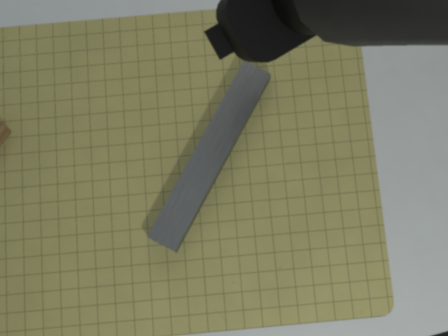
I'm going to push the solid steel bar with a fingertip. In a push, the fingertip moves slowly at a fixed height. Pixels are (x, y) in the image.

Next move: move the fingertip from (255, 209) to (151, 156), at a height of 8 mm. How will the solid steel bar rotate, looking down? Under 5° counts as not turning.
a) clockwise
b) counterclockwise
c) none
a
